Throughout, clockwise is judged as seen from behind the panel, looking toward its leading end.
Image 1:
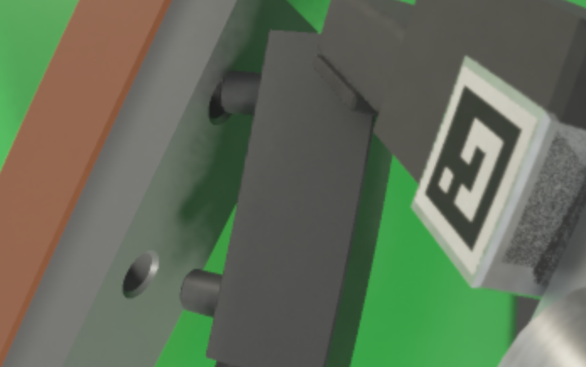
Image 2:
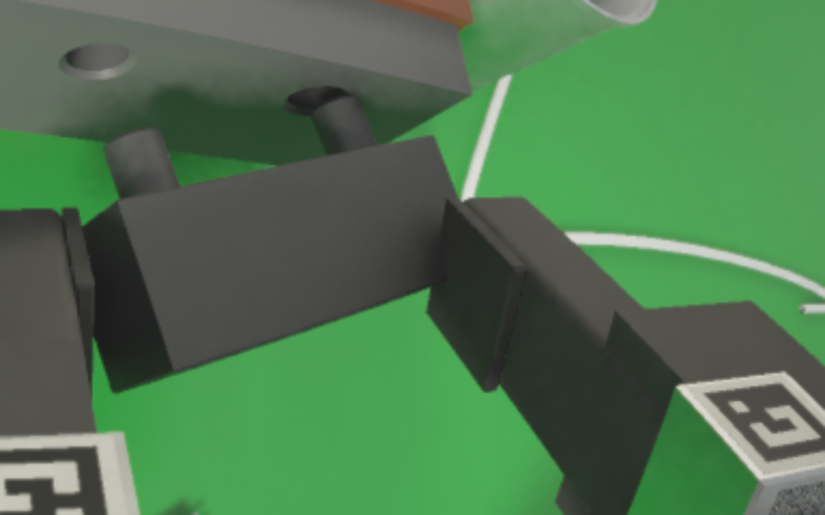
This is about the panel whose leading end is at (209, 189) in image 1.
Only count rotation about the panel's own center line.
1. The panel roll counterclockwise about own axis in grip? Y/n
no
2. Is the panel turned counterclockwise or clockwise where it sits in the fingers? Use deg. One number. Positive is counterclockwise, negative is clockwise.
-21
